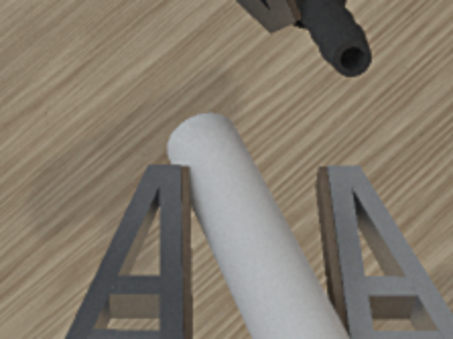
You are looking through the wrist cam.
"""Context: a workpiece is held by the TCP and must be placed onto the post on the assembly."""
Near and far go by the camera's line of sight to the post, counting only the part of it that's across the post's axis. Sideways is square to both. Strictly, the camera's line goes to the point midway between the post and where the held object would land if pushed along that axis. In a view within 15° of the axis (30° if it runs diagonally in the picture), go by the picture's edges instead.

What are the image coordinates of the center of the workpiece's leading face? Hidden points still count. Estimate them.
(201, 140)

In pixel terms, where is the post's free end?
(352, 58)

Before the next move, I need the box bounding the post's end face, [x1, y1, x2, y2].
[333, 40, 372, 77]

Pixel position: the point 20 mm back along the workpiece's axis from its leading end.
(250, 240)

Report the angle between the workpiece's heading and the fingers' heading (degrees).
18.1

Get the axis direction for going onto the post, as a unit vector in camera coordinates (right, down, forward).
[-0.08, -0.40, 0.91]

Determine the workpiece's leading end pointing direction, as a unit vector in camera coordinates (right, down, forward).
[-0.29, -0.61, 0.74]

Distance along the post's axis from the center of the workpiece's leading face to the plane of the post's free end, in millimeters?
1.8 mm

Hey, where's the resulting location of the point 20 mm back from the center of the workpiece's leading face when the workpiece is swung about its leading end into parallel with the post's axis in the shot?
(218, 208)

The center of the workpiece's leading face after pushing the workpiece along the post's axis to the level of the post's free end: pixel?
(200, 135)

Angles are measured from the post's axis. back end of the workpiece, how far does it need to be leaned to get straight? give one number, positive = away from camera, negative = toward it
-19.2°

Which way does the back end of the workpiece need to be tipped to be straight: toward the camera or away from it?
The back end needs to be tipped toward the camera.

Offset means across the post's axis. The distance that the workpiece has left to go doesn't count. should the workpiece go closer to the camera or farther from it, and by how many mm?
closer to the camera, 1.6 mm

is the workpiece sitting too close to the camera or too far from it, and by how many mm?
too far from the camera, 1.6 mm

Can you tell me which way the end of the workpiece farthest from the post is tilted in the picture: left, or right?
Right

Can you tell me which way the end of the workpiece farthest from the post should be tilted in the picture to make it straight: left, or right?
Left
